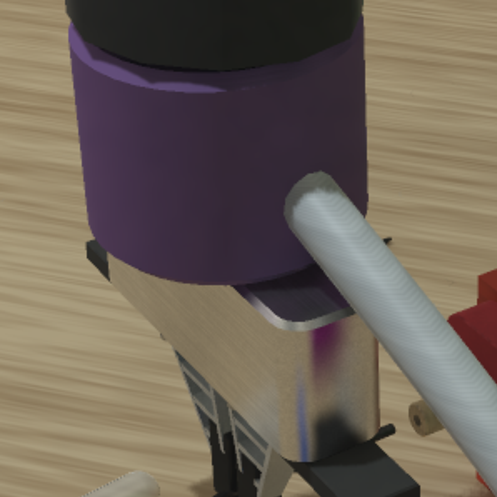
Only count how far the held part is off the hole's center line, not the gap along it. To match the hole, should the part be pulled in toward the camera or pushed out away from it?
Pulled in
